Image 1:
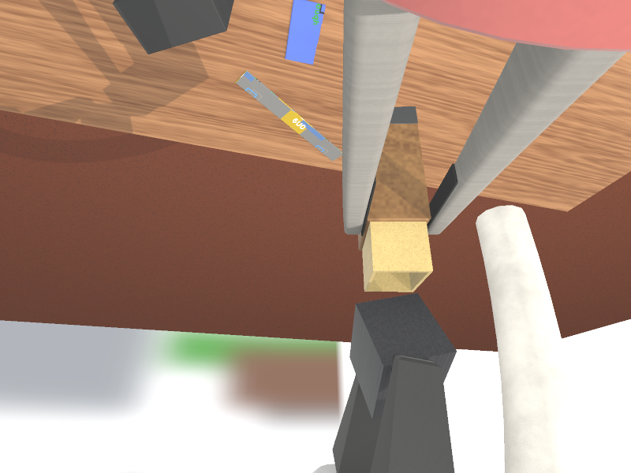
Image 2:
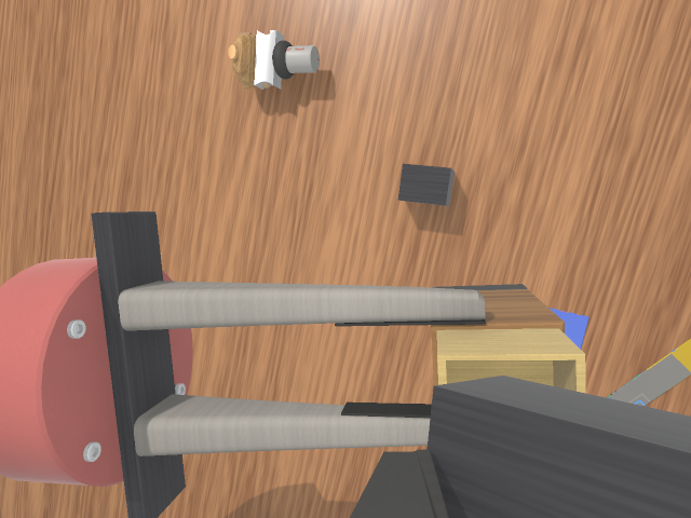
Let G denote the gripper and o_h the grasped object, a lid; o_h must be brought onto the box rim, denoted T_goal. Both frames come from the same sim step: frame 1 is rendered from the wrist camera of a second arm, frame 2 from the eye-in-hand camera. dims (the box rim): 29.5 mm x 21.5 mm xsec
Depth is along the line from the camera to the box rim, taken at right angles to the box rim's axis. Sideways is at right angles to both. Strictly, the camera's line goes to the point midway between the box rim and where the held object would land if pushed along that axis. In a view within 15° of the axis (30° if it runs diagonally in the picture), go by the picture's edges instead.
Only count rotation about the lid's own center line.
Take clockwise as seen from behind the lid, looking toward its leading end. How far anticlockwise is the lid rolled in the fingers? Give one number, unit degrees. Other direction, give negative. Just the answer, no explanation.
-10
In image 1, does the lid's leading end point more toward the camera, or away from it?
Away
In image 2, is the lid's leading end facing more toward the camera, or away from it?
Away
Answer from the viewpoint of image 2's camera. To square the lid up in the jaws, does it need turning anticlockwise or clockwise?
Anticlockwise
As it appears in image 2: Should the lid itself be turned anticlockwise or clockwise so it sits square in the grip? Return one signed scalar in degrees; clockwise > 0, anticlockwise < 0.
-10
